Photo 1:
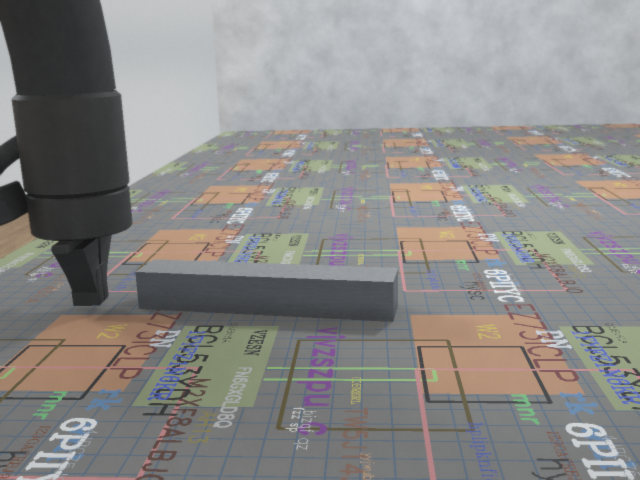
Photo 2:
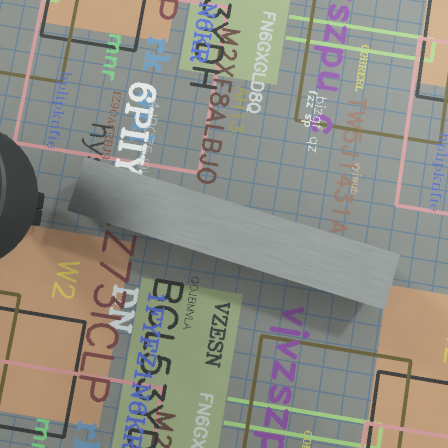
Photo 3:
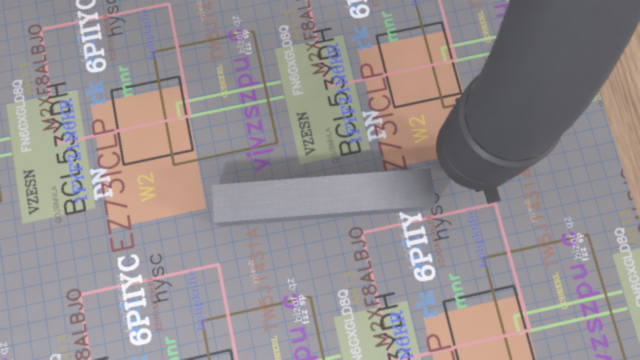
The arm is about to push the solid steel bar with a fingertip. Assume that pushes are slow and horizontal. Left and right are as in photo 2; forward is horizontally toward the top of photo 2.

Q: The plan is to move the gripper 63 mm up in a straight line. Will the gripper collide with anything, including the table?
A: No.
